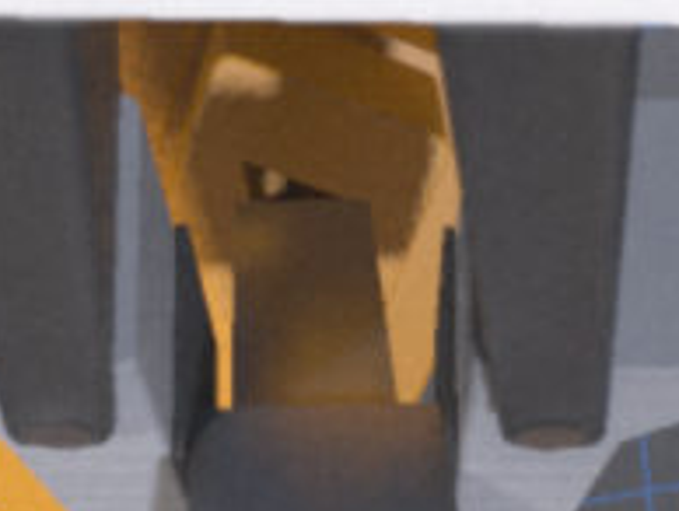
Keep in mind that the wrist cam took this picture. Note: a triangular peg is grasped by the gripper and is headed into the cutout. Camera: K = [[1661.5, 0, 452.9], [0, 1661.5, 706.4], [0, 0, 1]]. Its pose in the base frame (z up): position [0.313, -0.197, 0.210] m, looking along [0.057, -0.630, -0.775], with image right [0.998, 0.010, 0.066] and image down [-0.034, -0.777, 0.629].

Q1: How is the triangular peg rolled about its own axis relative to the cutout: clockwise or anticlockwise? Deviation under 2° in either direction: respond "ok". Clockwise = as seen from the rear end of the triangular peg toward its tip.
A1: Anticlockwise
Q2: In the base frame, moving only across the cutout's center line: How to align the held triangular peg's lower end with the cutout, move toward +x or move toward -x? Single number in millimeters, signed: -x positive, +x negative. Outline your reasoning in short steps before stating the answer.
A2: Move to the right ≈ -1.0 mm, along [1.00, -0.06, 0.00]
Move away from the viewer ≈ 2.8 mm, along [-0.06, -1.00, 0.00]
x: -1.0 × 1.0 + 2.8 × -0.06 = -1.2 mm
=> 1.2
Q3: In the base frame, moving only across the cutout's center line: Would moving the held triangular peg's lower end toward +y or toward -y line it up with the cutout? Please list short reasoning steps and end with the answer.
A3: Move to the right ≈ -1.0 mm, along [1.00, -0.06, 0.00]
Move away from the viewer ≈ 2.8 mm, along [-0.06, -1.00, 0.00]
y: -1.0 × -0.06 + 2.8 × -1.0 = -2.7 mm
=> -y
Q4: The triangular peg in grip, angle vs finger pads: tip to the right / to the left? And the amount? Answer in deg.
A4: Left, 3°
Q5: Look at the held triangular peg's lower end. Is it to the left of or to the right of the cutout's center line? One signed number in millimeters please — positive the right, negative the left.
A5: 1.0
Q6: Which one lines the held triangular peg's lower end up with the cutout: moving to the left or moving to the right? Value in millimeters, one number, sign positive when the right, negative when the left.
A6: -1.0
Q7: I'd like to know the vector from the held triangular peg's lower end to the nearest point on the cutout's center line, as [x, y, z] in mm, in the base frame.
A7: [-1.2, -2.8, 0.0]
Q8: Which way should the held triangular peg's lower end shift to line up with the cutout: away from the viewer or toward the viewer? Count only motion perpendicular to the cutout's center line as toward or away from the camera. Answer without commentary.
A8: Away
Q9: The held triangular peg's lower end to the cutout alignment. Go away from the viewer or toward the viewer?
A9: Away
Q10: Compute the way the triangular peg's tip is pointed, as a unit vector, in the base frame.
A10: [-0.03, 0.00, -1.00]
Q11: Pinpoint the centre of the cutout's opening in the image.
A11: (294, 220)
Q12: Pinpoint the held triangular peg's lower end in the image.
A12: (303, 235)
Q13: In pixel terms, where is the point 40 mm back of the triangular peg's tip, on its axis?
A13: (315, 431)
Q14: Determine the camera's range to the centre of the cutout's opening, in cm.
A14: 18.8 cm
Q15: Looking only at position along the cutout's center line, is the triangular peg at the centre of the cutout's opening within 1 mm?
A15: No
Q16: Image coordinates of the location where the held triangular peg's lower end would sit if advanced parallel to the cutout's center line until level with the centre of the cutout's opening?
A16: (303, 195)
